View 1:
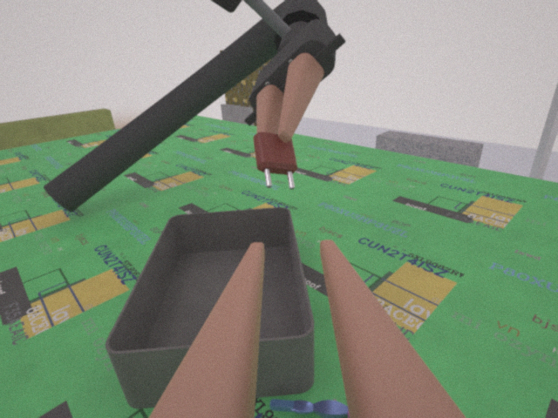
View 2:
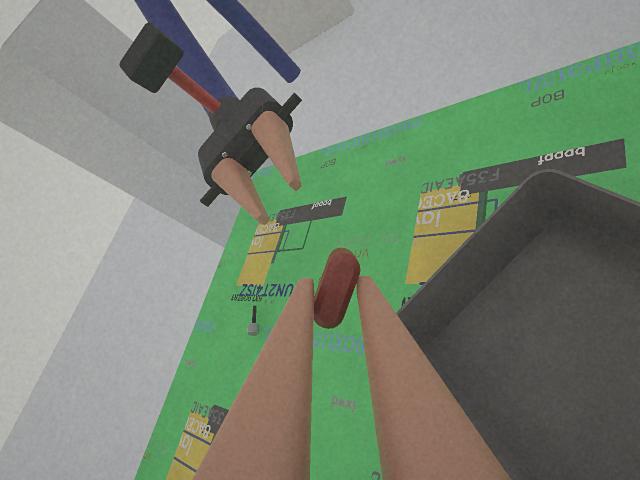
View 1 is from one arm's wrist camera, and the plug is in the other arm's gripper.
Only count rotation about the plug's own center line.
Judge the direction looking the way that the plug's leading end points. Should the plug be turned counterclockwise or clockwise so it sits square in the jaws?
counterclockwise
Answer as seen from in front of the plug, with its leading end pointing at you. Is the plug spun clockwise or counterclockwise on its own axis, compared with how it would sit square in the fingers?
counterclockwise
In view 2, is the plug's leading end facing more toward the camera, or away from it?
away
